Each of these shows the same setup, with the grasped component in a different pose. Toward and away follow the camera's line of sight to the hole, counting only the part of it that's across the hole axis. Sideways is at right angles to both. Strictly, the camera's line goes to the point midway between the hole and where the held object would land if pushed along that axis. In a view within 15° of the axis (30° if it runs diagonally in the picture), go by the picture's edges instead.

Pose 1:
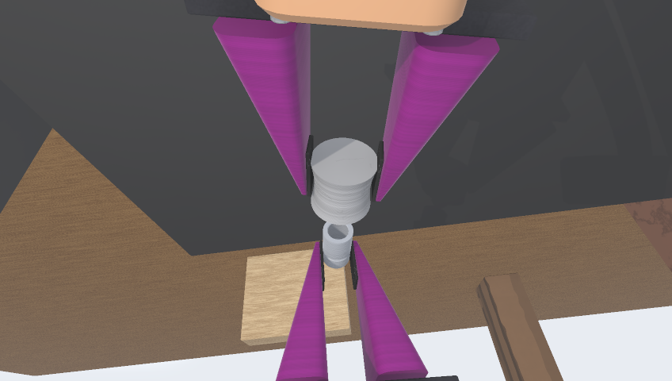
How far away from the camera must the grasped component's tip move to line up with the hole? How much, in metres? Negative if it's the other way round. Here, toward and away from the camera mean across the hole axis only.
0.000
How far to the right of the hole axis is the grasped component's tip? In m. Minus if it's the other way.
0.000
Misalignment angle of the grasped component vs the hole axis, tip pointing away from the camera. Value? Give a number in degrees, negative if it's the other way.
0
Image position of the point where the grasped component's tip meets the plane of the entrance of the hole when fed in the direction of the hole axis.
(338, 230)

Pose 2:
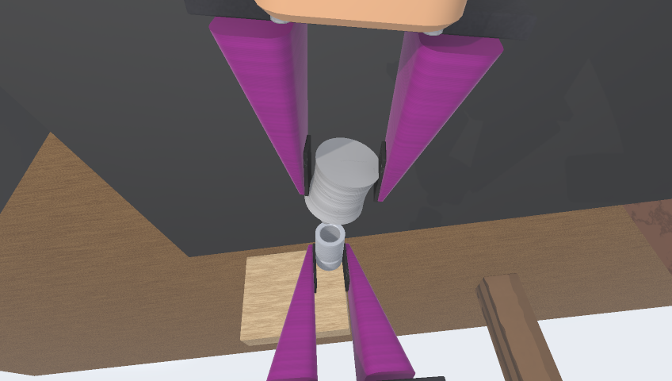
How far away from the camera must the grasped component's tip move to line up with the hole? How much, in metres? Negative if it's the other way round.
0.000
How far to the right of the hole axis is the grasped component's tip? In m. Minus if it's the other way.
-0.002
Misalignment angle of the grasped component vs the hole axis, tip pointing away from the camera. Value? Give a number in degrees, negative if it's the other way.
1
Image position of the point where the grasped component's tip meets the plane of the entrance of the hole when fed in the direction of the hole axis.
(326, 233)

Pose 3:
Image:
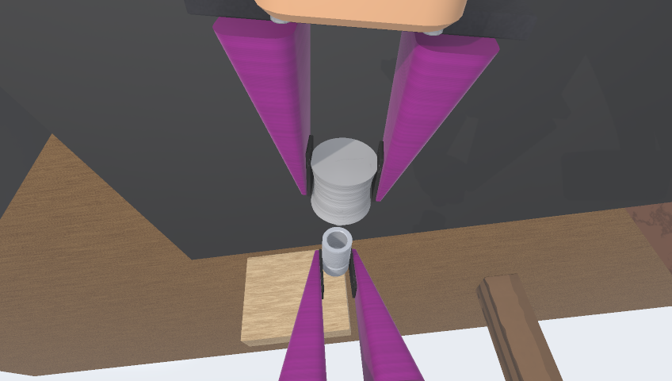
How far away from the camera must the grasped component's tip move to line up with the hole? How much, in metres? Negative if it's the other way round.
-0.002
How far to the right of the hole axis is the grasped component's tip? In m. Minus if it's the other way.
0.000
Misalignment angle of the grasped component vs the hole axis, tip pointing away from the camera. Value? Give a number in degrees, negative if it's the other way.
0
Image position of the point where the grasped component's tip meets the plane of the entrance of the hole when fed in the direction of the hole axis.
(337, 235)

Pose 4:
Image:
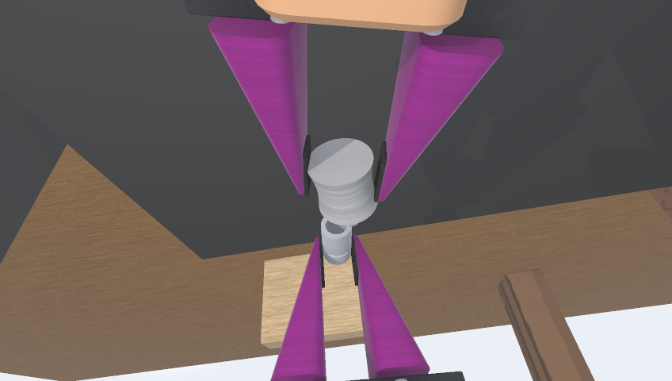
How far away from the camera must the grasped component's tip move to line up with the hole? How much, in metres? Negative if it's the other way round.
0.000
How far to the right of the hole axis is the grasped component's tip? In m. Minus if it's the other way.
0.008
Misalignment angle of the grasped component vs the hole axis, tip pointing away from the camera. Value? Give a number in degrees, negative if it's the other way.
-1
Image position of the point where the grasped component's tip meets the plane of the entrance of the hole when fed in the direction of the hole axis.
(352, 225)

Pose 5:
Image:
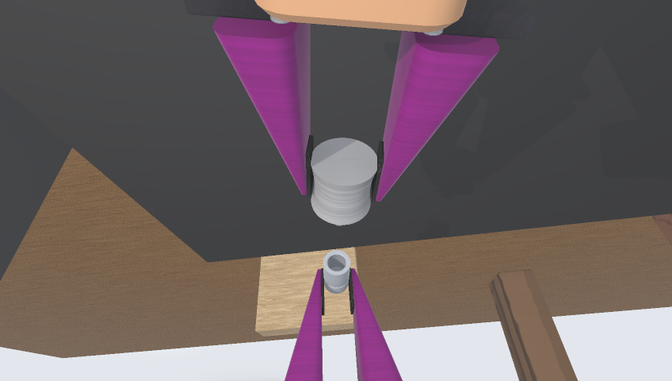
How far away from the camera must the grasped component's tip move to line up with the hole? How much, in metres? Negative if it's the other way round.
-0.004
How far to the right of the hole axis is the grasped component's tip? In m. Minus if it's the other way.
0.000
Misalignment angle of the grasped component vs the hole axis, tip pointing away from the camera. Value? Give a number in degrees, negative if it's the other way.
-2
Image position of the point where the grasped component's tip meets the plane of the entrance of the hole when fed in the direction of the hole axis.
(337, 256)

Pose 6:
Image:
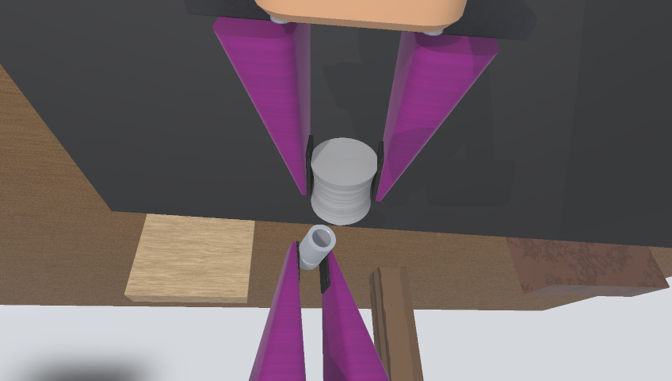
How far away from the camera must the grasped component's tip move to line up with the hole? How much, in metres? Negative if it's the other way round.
-0.002
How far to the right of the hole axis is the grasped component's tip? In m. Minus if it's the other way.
0.002
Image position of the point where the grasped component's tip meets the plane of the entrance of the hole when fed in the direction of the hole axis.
(326, 236)

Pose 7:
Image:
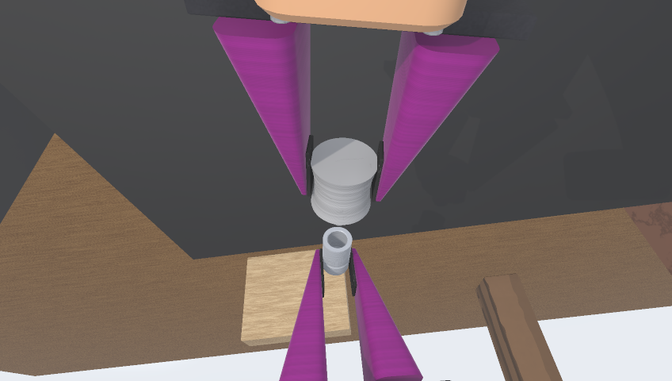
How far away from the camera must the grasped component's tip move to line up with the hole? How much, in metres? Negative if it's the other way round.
0.000
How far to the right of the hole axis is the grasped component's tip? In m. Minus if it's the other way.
0.000
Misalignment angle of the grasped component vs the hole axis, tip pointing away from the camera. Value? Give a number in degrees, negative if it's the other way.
0
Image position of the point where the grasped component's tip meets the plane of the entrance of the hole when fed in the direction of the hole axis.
(337, 239)

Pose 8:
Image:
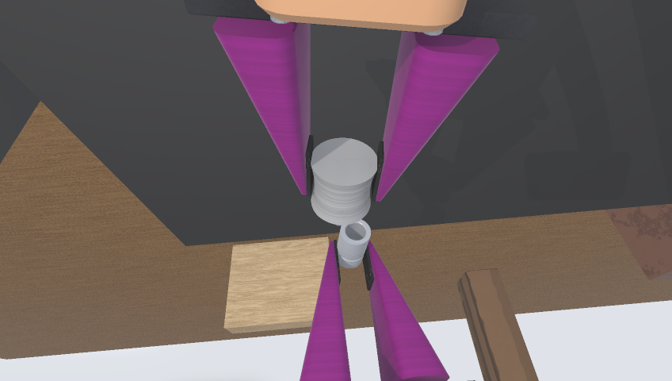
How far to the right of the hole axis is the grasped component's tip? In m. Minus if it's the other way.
-0.009
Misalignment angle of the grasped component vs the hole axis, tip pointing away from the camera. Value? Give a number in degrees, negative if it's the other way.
-1
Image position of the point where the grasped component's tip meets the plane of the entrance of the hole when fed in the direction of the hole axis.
(337, 227)
